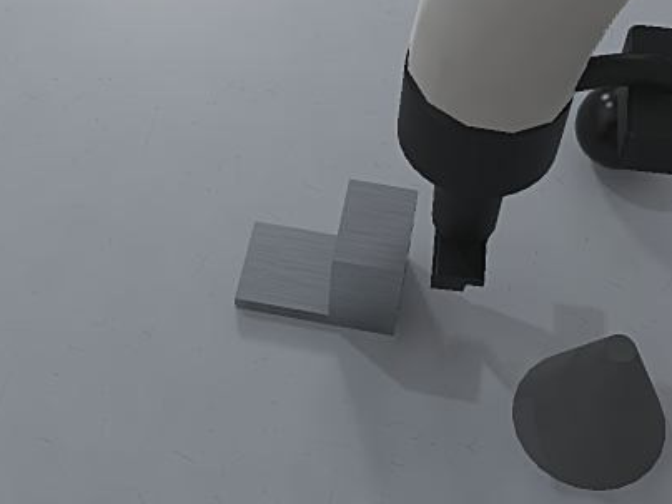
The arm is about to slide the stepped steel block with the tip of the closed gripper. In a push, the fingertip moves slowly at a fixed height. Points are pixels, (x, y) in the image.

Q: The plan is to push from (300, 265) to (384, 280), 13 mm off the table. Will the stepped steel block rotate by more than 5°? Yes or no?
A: No
